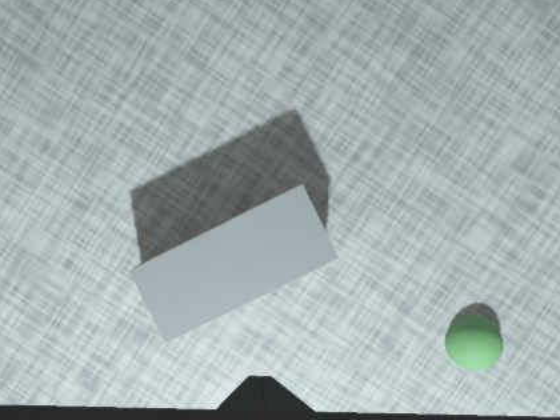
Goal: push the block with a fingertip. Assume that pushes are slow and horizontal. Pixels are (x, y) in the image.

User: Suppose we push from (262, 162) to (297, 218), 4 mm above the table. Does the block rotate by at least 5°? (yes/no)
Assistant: yes
